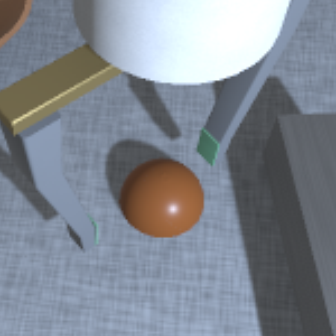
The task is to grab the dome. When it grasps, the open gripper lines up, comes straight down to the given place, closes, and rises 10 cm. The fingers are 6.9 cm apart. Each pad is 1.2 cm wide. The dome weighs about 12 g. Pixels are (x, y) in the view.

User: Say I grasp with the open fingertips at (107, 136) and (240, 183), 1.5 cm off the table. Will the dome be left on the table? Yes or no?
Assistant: Yes
